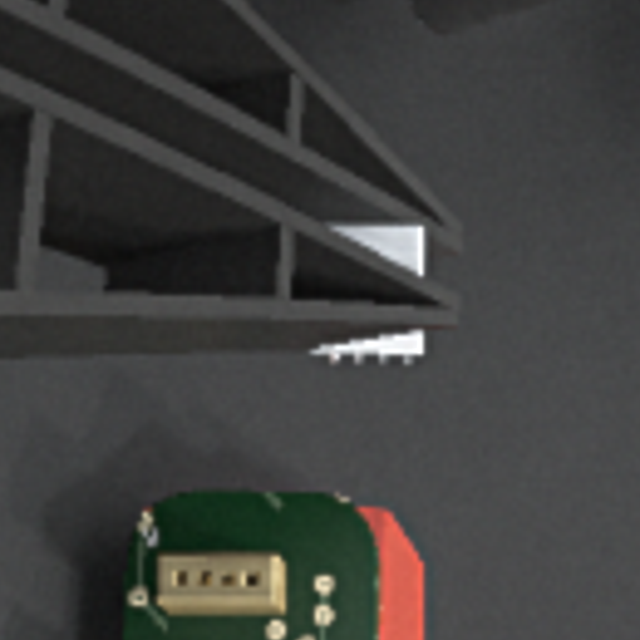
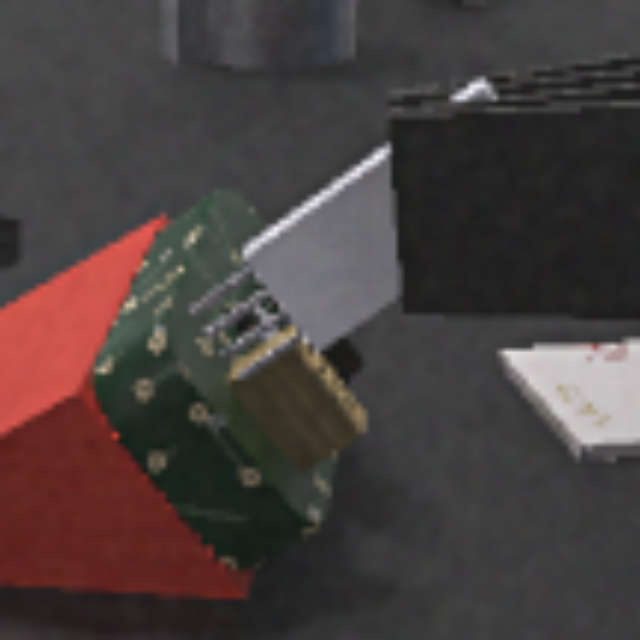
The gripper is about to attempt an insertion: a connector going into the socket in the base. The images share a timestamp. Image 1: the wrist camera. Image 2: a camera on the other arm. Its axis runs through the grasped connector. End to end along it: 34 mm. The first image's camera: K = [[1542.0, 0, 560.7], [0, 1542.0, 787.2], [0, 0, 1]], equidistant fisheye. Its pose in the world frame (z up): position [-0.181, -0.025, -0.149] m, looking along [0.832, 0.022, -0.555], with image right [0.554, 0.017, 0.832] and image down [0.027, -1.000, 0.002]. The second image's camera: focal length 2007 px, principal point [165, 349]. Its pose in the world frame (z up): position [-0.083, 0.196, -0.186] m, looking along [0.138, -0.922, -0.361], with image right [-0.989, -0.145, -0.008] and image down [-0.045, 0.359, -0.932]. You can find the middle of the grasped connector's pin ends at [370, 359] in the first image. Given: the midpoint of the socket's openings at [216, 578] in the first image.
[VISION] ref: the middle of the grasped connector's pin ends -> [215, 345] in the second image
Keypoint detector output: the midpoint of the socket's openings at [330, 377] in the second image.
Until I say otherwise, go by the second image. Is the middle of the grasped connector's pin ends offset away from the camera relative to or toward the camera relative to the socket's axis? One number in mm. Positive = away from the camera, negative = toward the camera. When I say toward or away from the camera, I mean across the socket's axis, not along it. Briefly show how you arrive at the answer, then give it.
The second image: tip at [215, 345], socket at [330, 377]
The first image: tip at [370, 359], socket at [216, 578]
Let g be the gap along the axis, d the offset away from the second image's camera, and s the offset downward in the second image
s ≈ -8.9 mm
In the second image it looks -7.2 mm out along the axis: 0.96 g + 0.27 d + 0.01 s = -7.2
In the first image it looks 27.7 mm across the axis (right is positive): -0.86 d - 0.5 s = 27.7
Solving: g = 0.2 mm, d = -27.0 mm
So: -27.0
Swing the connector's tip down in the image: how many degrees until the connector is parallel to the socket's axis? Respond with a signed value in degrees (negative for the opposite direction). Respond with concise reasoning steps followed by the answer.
Tip at [215, 345]
10 mm back along its center line: [301, 285]
If it were straight, that would be at [302, 286]
The difference has a component of 1.1 px up in the image
At about 11.0 px/mm, that's 1.1 / 11.0 = 0.1 mm
Its rear end leans asin(0.1 / 10) = 1° that way, so its tip points down in the image
So: -1
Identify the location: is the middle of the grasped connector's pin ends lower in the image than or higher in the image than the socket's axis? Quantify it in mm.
Higher, 8.9 mm
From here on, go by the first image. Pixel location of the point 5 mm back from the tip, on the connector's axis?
[369, 344]
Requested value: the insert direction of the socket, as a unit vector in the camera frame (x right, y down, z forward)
[-0.07, 0.02, 1.00]
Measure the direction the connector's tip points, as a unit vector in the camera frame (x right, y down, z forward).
[-0.08, 0.02, 1.00]
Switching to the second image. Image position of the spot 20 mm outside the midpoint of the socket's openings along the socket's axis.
[488, 273]
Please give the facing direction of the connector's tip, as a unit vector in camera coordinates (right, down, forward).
[-0.77, 0.54, 0.34]
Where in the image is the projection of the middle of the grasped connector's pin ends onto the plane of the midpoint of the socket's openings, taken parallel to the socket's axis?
[214, 346]
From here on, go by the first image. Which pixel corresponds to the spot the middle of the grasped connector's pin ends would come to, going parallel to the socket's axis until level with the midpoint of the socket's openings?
[370, 359]
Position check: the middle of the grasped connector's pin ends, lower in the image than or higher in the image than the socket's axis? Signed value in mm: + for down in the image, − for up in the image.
-23.5
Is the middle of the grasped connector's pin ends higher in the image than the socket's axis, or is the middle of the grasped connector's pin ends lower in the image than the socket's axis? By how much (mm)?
Higher, 23.5 mm
